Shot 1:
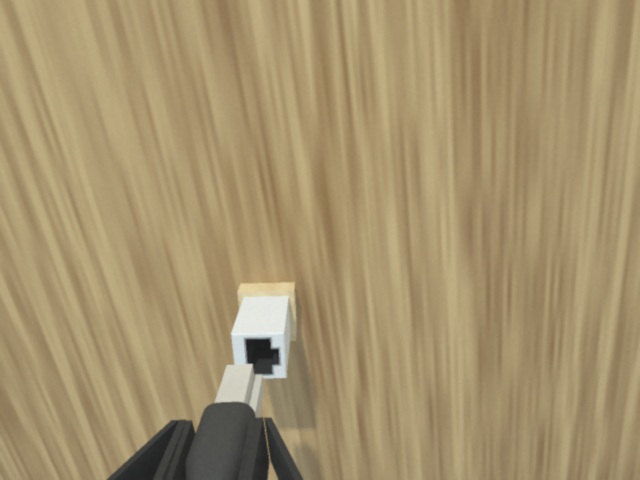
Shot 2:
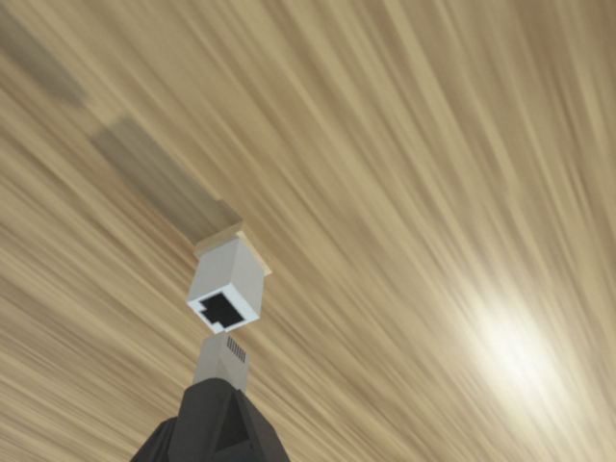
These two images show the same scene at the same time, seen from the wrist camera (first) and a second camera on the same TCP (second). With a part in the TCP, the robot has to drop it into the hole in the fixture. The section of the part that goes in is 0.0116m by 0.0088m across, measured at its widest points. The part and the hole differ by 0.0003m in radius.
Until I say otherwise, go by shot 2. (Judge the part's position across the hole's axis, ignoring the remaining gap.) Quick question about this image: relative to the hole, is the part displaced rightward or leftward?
It's displaced rightward.
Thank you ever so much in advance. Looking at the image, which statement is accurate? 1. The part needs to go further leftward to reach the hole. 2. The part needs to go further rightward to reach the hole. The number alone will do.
1
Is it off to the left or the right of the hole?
right
